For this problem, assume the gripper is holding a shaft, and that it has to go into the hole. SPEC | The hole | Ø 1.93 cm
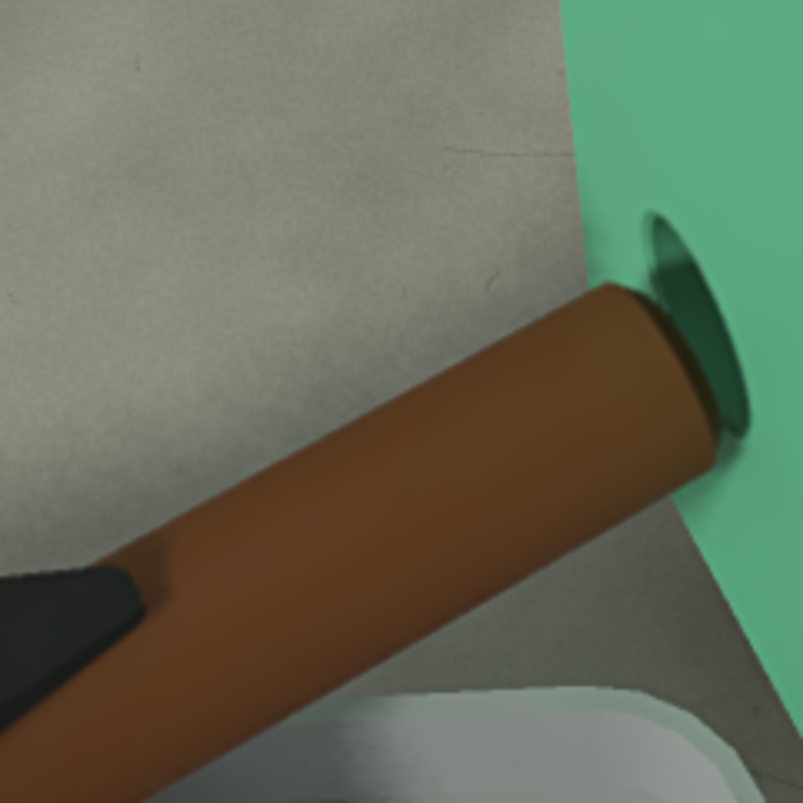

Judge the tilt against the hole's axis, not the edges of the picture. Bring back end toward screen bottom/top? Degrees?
Toward screen top, 6°
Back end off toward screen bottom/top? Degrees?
Toward screen bottom, 6°
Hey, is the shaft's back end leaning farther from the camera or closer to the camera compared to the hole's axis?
closer
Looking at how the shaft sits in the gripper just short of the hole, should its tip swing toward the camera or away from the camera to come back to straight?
Its tip should swing 2° toward the camera.
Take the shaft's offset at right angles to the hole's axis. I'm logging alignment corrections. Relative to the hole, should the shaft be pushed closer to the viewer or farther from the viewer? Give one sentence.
It should be pushed closer to the viewer.
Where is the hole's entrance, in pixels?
[694, 326]
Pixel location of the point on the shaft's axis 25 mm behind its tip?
[421, 511]
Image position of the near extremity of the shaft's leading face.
[696, 358]
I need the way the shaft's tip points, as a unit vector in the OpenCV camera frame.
[0.84, -0.50, 0.21]
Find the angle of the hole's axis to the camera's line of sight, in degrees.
77
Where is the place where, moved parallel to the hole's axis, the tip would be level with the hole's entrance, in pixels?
[699, 356]
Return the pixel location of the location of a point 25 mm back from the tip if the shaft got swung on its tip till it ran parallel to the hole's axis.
[406, 484]
